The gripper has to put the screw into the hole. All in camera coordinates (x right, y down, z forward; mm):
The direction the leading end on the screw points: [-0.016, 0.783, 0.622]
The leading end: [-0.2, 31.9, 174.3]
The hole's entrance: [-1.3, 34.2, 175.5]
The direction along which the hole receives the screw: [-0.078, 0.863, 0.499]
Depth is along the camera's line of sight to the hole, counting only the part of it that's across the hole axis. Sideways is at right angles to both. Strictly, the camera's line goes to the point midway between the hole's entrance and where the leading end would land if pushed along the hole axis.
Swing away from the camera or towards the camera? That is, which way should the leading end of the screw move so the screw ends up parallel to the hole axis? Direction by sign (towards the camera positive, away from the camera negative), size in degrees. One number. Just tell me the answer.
9

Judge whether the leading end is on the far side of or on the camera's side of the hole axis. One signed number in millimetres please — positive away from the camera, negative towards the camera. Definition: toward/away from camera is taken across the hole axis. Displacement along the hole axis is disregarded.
0.2

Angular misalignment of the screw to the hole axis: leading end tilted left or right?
Right

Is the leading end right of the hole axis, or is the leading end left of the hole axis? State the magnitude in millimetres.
Right, 0.9 mm
